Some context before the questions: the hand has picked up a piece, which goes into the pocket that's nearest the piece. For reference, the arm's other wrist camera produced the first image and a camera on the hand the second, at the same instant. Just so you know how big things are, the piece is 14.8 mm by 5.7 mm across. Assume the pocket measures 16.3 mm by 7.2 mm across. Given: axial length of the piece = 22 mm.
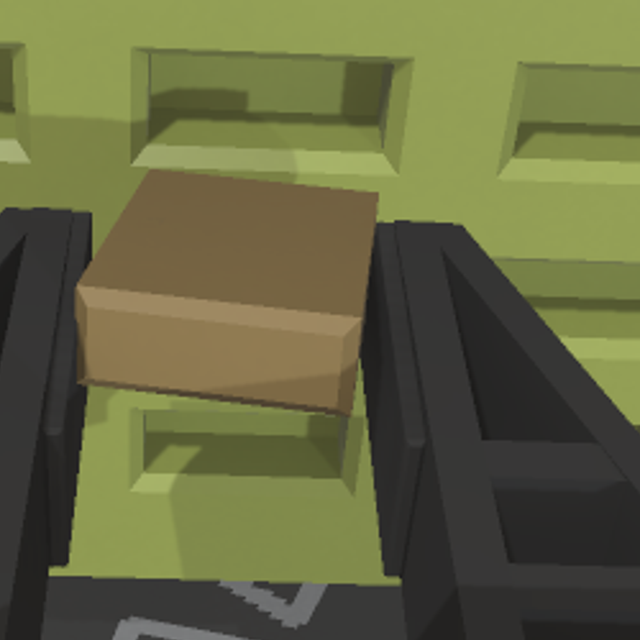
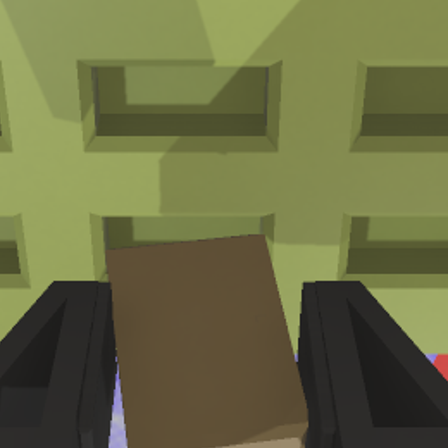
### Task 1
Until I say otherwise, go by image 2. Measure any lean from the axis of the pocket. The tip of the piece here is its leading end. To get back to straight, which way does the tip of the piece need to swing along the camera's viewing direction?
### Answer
Away from the camera
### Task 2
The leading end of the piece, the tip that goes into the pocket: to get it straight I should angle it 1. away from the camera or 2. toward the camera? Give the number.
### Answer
1
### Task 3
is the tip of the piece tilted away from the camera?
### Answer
no
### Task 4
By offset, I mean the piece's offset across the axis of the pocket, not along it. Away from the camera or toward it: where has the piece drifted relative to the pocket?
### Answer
Toward it
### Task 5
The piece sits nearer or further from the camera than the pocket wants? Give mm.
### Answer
Nearer, 4.0 mm.
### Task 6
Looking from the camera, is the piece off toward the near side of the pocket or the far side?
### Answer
Near side
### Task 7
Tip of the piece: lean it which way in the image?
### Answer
Right
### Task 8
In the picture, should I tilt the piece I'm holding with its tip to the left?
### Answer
No
